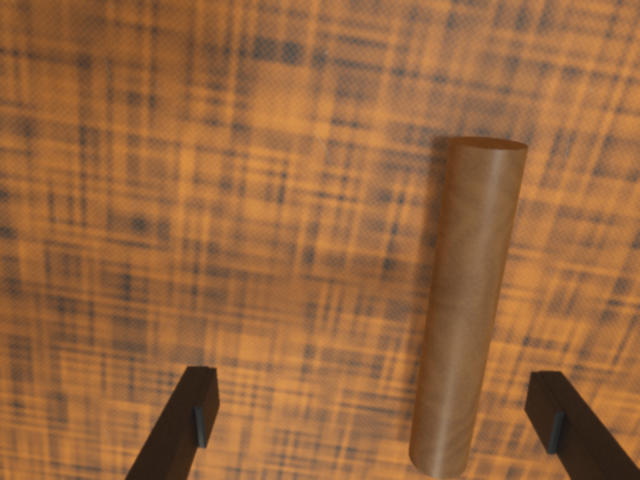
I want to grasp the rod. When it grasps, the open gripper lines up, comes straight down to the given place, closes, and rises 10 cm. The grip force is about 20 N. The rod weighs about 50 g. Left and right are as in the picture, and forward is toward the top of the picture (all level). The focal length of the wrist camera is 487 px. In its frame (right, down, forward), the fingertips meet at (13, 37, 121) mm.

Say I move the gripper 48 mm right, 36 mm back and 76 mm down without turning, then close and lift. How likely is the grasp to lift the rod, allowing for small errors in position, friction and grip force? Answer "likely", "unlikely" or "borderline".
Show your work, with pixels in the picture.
Open fingertips: (379, 341) and (562, 343)
Their height above the table: 15 mm
Way in: clear.
The fingers overlap it by 12 mm from their tips.
Width at the pads: 26 mm
Once gripped, the pads press on it about 10° from head-on.
Weight: about 50 g
Center of mass: (459, 320), 10 mm horizontally from the middle of where it's gripped
The pads can hold that.
Answer: likely

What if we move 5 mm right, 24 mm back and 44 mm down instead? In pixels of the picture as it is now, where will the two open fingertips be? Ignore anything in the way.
(265, 361) and (483, 364)

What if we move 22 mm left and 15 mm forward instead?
(124, 331) and (444, 334)
